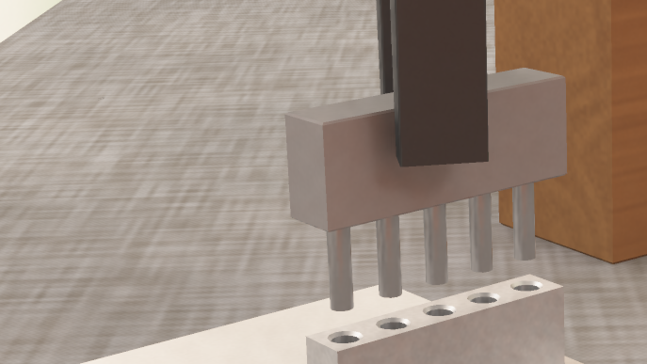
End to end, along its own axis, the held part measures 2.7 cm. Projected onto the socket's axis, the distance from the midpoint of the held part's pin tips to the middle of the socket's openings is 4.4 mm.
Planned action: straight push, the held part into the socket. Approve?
Yes. It's lined up and straight, so guide it straight in.
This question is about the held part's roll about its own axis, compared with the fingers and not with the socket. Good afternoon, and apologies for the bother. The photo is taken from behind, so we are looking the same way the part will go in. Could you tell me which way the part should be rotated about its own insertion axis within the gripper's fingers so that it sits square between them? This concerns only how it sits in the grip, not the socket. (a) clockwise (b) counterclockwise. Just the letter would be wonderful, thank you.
a
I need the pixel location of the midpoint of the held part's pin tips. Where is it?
(437, 281)
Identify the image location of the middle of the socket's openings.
(439, 310)
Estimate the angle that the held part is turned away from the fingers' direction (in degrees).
0.0
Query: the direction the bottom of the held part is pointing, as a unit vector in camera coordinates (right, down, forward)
[0.03, 0.97, 0.24]
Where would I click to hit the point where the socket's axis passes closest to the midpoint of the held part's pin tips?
(438, 281)
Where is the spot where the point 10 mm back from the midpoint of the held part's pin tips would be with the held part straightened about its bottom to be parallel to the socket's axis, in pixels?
(434, 212)
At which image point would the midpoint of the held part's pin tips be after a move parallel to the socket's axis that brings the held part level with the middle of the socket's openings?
(438, 310)
